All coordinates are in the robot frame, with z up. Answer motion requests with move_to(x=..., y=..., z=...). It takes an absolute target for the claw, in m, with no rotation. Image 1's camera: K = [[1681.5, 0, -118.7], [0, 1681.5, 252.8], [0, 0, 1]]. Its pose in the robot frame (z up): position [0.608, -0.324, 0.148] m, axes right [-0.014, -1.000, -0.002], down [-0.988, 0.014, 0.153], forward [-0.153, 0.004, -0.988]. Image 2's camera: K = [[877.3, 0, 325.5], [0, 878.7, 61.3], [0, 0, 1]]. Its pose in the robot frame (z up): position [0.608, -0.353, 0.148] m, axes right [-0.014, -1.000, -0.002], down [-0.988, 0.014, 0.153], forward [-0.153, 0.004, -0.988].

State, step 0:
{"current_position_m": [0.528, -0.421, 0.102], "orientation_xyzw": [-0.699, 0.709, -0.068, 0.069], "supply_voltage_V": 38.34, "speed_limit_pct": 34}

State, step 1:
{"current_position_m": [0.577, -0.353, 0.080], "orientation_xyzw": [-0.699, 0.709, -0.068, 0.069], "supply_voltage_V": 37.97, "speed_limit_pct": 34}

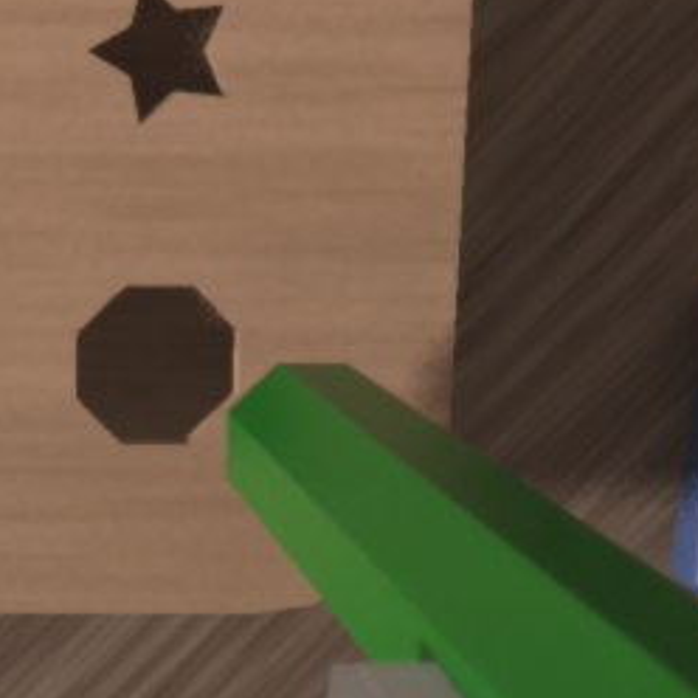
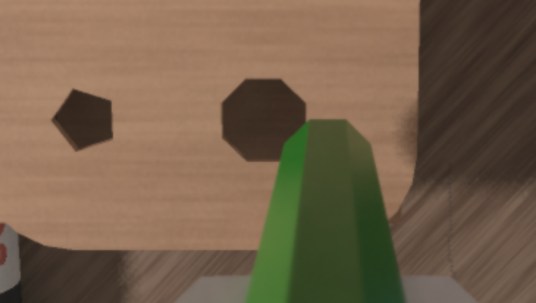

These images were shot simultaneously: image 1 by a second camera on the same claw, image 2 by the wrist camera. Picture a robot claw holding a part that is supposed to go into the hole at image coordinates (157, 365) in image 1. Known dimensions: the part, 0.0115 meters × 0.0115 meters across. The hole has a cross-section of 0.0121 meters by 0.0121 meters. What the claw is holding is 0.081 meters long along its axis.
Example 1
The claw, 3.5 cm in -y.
move_to(x=0.577, y=-0.388, z=0.080)
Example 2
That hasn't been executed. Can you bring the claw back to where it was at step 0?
move_to(x=0.528, y=-0.421, z=0.102)
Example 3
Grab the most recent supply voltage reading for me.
37.97 V
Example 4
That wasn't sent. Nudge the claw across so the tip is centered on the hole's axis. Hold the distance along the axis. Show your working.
Now at [0.577, -0.353, 0.080]
Move by [0.004, 0.009, 0.000]
x: 0.577 + 0.004 = 0.581
y: -0.353 + 0.009 = -0.344
z: 0.080 + 0.000 = 0.080
So: move_to(x=0.581, y=-0.344, z=0.080)
